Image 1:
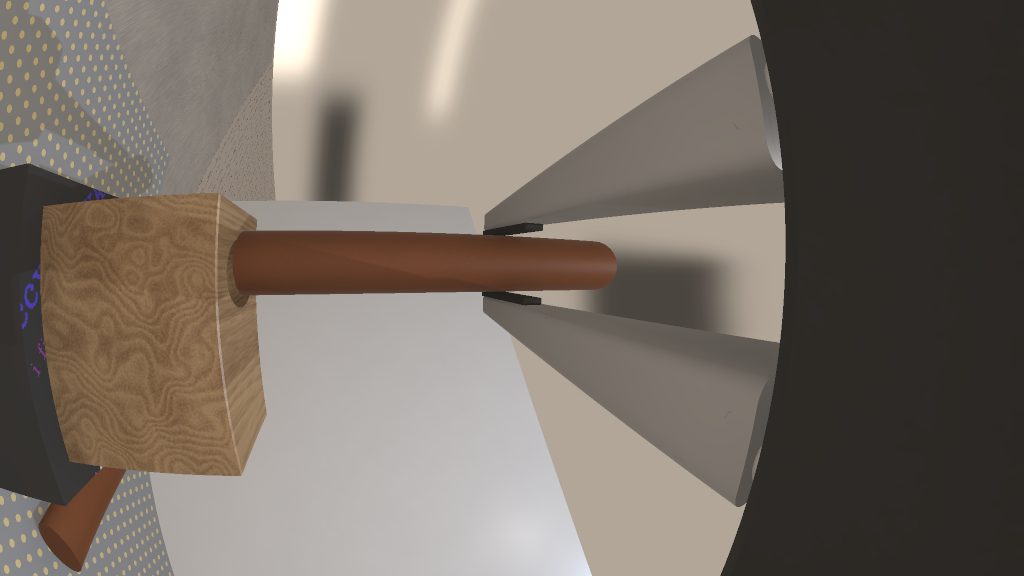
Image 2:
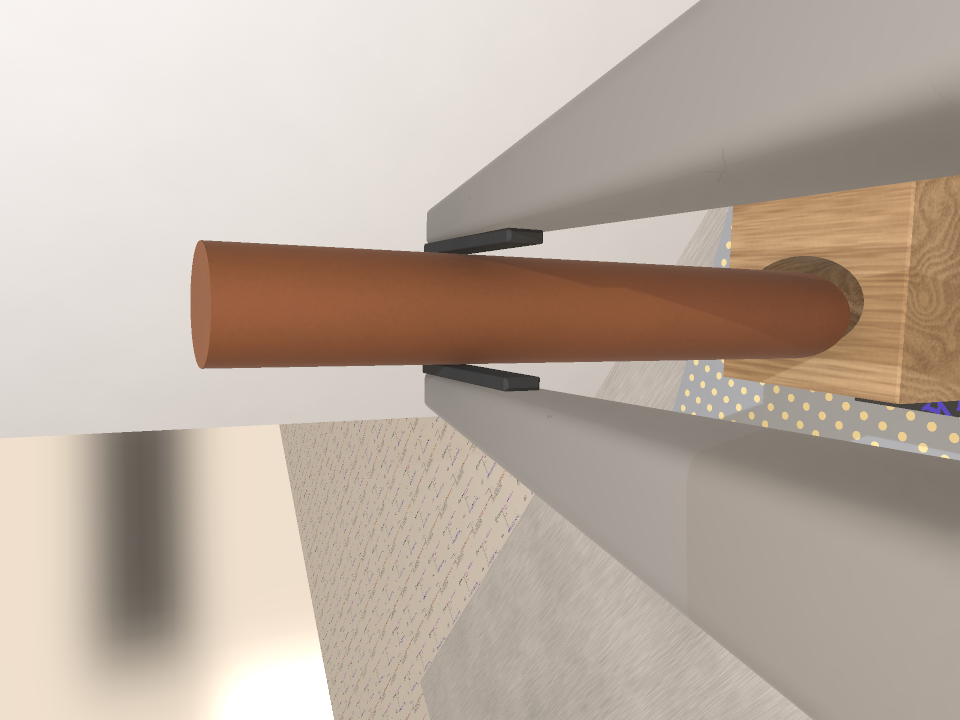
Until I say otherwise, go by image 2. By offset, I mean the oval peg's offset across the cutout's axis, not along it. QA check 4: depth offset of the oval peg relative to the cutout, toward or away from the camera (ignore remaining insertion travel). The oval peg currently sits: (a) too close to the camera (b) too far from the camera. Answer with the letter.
b
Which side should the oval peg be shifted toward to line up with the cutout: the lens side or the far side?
the lens side
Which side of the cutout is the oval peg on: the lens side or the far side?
the far side
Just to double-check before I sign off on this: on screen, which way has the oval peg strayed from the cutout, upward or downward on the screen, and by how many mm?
Downward, 3 mm
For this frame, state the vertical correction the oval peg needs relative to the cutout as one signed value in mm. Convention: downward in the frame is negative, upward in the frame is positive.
+3 mm
